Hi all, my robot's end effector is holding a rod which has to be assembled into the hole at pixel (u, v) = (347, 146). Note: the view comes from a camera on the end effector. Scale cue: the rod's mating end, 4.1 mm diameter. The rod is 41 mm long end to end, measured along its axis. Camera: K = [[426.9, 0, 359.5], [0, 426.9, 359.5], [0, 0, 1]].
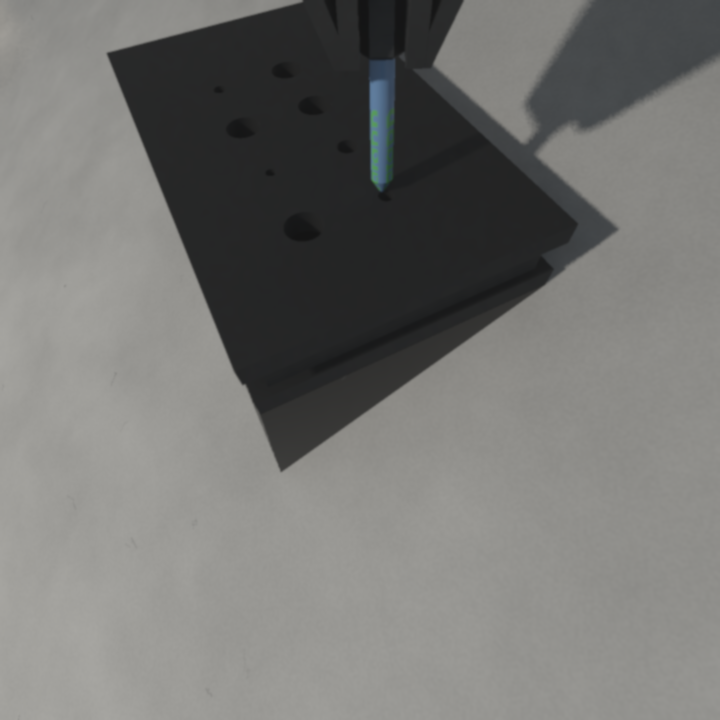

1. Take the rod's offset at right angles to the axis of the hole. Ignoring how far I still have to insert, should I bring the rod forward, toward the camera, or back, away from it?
I should bring it back.

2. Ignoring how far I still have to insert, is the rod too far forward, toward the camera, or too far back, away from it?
It's too far forward.

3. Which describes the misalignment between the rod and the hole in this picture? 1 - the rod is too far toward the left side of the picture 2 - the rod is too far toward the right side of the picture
2

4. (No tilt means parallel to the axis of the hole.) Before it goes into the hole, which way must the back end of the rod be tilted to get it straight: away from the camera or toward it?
The back end must be tilted 11° toward the camera.

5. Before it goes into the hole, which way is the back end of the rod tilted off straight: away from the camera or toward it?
The back end is tilted 11° away from the camera.

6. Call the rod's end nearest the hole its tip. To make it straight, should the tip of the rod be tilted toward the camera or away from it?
The tip should be tilted 11° away from the camera.
